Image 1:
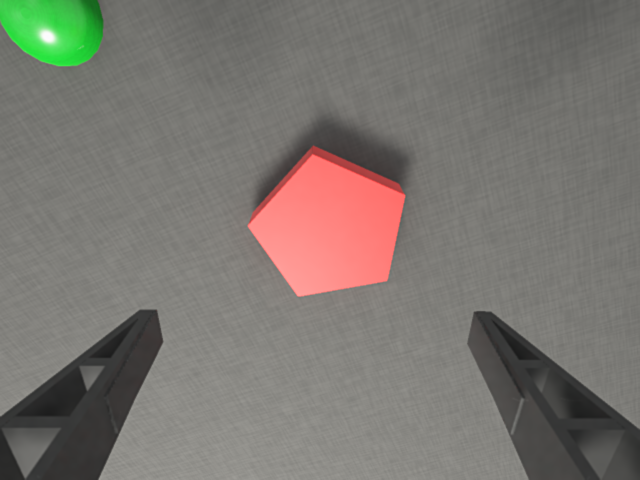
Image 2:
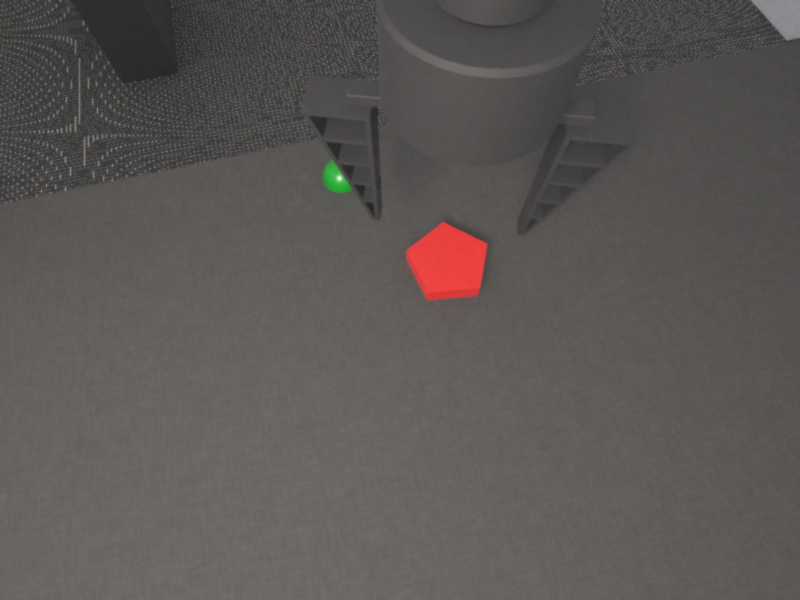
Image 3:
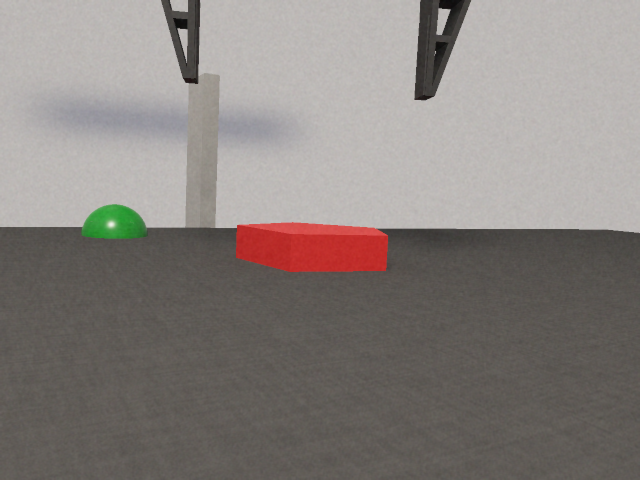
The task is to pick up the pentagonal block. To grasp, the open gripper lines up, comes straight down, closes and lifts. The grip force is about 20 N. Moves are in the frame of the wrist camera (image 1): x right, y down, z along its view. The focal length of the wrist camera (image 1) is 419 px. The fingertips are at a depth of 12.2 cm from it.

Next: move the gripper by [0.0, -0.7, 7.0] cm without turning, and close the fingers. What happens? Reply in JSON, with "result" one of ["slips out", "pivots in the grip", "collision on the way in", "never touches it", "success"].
{"result": "success"}

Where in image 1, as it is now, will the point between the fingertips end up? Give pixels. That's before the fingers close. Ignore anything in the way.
[317, 279]

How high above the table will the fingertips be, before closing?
0.4 cm

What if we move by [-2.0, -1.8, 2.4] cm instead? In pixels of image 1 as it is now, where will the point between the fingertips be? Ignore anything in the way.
[259, 261]

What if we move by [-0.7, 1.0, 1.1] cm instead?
[294, 350]
